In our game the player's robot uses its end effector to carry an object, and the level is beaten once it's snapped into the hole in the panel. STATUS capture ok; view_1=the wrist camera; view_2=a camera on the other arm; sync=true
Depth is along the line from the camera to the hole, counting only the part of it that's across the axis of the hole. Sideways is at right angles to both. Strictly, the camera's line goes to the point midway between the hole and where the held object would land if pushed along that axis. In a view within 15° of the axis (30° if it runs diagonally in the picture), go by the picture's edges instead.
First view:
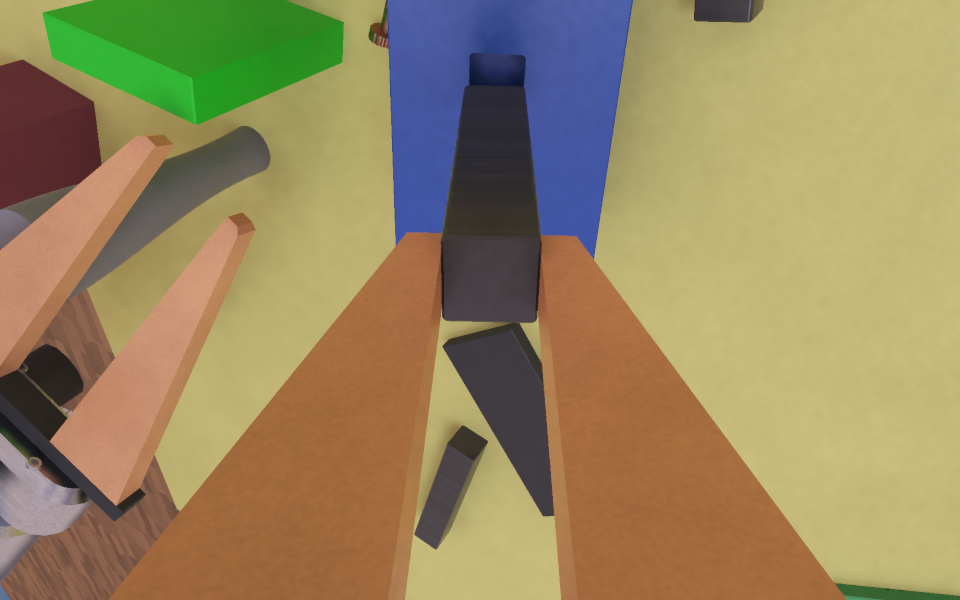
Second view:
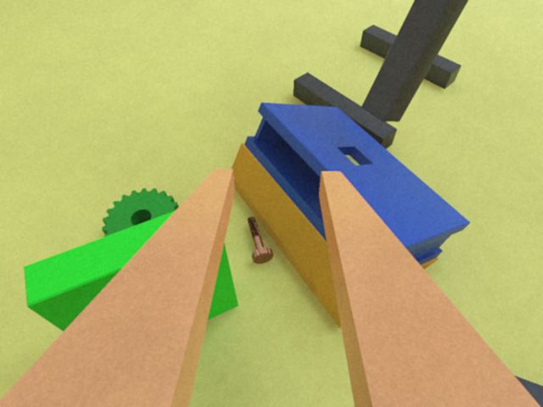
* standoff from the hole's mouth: 26 mm
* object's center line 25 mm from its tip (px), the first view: (493, 147)
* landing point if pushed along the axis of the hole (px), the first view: (496, 81)
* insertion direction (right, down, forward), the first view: [0.04, -0.59, 0.81]
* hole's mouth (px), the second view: (355, 155)
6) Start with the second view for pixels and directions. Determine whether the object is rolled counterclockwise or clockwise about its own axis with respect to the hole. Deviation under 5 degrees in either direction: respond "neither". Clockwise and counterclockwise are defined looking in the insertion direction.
neither
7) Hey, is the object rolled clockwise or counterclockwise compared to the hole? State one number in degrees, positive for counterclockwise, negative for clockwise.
2
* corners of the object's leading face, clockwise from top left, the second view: (361, 107), (377, 108), (398, 121), (383, 121)
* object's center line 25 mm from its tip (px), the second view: (405, 66)
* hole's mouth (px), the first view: (496, 81)
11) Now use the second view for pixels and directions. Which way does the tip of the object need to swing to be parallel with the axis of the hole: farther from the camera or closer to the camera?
farther
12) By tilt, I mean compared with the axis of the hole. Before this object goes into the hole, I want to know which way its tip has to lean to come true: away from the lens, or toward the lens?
Away from the lens
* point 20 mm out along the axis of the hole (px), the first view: (495, 107)
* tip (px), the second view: (380, 114)
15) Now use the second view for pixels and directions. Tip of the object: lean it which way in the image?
Left
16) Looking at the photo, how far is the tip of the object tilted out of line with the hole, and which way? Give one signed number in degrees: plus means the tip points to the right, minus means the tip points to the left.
4°
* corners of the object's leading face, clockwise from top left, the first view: (465, 86), (523, 87), (521, 143), (465, 142)
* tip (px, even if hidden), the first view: (494, 115)
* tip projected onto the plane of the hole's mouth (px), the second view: (354, 155)
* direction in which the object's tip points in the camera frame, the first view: [0.02, -0.51, 0.86]
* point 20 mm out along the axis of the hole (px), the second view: (374, 124)
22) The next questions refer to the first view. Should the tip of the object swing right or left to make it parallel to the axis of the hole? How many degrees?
1 degree right
